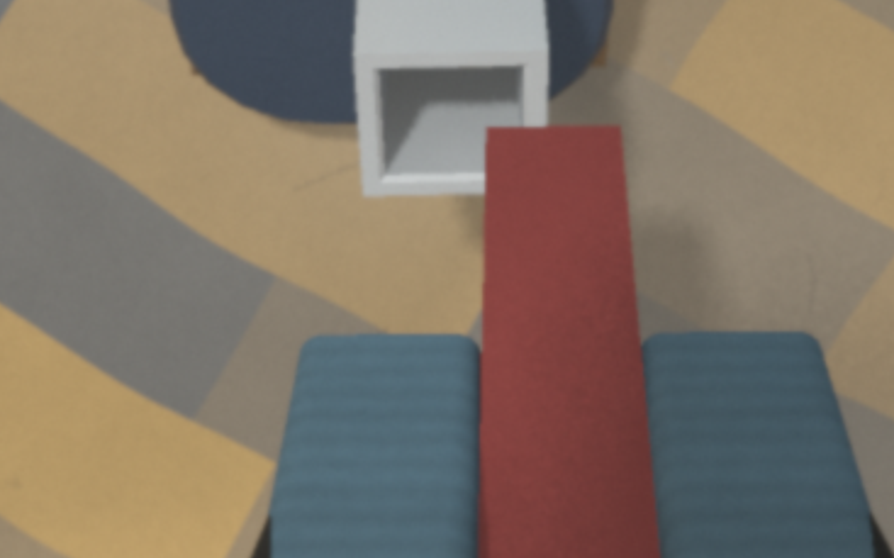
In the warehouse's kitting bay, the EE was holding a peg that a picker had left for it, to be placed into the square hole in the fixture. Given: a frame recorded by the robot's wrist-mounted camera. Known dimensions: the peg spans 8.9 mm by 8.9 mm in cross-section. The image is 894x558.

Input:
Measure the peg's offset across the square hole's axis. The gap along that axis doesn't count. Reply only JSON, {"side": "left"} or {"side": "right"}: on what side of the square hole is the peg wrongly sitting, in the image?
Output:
{"side": "right"}

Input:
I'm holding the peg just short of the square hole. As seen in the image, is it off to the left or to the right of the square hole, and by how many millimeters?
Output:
To the right, 6.7 mm

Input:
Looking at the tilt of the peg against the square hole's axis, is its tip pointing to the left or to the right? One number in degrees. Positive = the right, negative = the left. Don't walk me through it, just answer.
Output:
2

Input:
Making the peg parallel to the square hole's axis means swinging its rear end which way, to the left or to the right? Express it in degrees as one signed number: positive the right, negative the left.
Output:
2

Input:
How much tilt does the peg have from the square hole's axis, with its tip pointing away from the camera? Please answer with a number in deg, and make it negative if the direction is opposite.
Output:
2

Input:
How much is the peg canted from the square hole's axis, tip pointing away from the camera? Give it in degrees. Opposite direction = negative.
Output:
2

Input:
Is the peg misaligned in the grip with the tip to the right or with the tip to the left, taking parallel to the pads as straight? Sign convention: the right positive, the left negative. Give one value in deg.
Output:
0

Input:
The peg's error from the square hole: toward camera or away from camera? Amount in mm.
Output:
Toward camera, 0.7 mm.

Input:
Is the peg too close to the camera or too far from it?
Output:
Too close
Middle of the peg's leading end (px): [553, 177]
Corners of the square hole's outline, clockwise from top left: [378, 72], [523, 69], [522, 175], [384, 178]
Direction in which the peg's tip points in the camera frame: [0.01, -0.53, 0.85]
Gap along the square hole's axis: 6.5 mm
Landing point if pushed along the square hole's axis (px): [547, 113]
